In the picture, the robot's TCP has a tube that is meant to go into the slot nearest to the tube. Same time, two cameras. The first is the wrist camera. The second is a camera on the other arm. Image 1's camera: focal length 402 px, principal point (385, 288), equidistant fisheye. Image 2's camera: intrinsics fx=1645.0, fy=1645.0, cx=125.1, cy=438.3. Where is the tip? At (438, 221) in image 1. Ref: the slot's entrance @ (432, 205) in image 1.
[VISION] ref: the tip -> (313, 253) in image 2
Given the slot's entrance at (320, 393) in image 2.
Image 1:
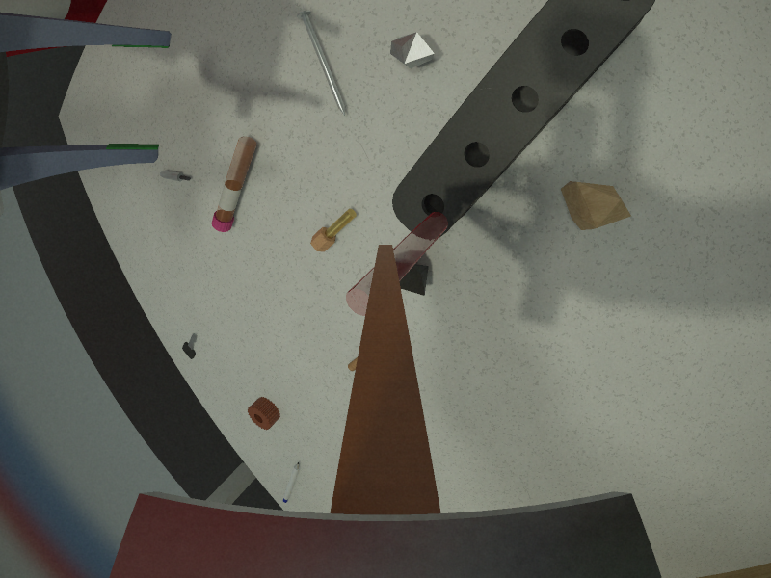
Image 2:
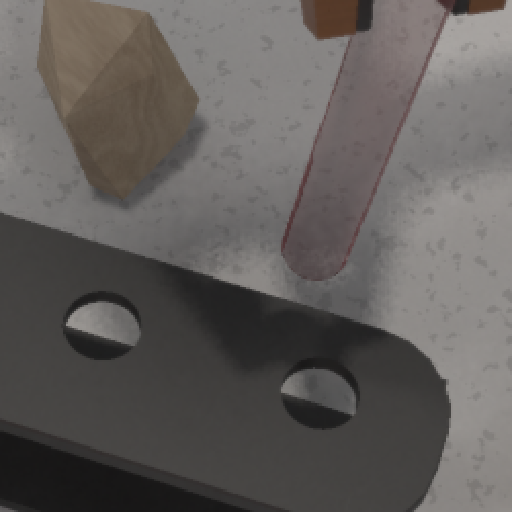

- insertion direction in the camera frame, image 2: [-0.02, 0.42, 0.91]
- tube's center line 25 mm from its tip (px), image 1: (416, 243)
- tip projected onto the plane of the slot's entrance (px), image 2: (293, 332)
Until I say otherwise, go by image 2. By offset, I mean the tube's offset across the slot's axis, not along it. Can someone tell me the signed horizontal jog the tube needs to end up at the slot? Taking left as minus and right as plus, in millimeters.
+6 mm
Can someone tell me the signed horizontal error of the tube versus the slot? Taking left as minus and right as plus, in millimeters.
-6 mm
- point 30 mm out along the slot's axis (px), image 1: (409, 222)
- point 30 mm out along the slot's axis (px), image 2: (349, 295)
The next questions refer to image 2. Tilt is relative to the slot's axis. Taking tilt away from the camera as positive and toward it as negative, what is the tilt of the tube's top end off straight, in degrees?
+2°
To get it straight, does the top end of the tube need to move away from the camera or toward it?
Toward
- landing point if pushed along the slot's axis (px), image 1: (453, 208)
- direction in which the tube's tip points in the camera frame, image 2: [-0.09, 0.43, 0.90]
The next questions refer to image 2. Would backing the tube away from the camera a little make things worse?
Yes
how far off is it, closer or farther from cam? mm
farther, 9 mm
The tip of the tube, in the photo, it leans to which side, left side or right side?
left
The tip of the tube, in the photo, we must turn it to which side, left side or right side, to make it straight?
right
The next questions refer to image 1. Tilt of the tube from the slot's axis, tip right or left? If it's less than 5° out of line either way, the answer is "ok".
ok
